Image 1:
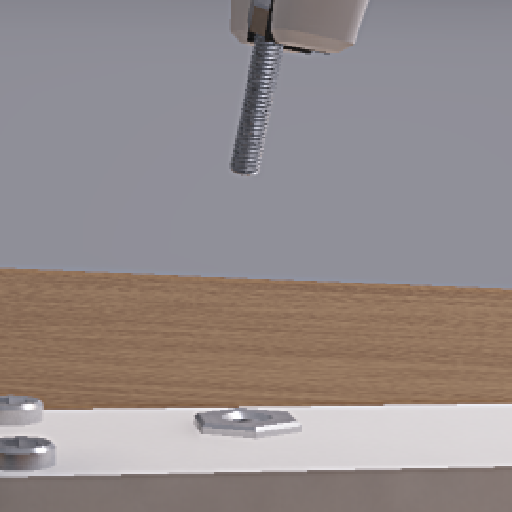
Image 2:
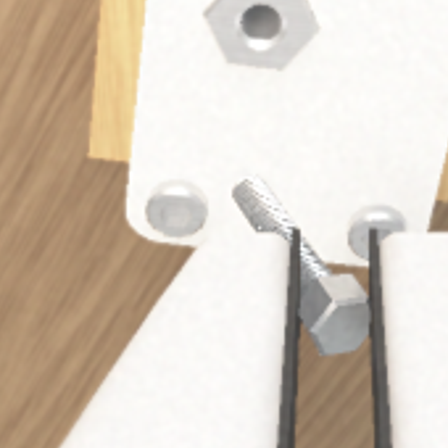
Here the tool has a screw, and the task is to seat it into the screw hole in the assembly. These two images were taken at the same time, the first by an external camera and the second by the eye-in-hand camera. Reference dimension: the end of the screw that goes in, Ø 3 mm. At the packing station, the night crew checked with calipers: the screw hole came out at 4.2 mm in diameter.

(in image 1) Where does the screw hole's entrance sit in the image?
(247, 417)
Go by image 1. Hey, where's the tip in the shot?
(244, 169)
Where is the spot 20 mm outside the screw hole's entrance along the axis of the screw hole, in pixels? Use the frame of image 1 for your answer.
(250, 225)
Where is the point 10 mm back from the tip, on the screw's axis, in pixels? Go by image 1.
(261, 80)
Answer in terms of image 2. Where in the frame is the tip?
(248, 188)
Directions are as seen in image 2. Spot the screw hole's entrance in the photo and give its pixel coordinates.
(261, 25)
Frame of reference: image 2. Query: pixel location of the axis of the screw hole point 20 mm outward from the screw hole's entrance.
(250, 140)
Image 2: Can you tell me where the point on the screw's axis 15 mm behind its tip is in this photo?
(324, 298)
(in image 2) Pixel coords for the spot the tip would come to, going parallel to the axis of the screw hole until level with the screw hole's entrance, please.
(262, 33)
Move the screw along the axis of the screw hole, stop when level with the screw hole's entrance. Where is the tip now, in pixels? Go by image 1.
(239, 417)
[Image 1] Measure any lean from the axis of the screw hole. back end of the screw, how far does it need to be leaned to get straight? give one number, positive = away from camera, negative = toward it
+23°
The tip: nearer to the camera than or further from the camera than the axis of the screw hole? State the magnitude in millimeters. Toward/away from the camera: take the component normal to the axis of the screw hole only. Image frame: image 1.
nearer, 0.3 mm
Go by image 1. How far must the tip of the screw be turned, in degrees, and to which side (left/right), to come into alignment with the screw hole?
9 degrees, right
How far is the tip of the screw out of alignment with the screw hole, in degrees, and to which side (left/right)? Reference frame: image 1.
9 degrees, left
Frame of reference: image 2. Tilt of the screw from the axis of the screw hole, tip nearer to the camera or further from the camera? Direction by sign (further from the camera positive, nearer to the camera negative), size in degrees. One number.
5
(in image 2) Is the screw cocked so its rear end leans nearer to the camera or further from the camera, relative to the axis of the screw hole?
nearer
